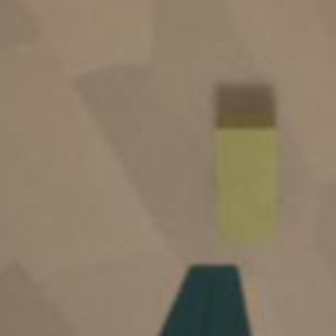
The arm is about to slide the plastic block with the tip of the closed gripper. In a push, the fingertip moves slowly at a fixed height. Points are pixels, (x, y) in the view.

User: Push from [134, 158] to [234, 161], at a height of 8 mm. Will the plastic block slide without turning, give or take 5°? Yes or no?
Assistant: No

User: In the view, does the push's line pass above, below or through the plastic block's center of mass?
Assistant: Above it

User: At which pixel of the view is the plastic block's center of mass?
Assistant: [247, 178]

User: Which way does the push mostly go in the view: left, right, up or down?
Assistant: right
